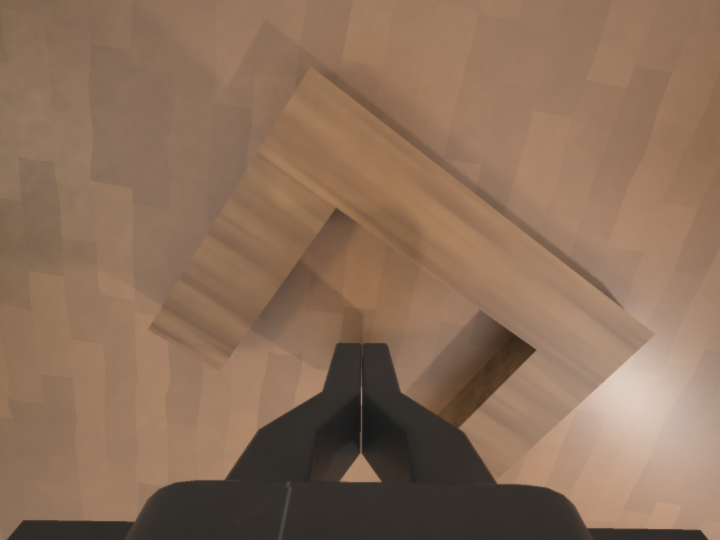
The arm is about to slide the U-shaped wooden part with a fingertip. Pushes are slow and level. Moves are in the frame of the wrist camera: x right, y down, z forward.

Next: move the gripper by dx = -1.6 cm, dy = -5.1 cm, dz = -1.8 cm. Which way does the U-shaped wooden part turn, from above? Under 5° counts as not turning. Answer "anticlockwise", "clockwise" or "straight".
clockwise
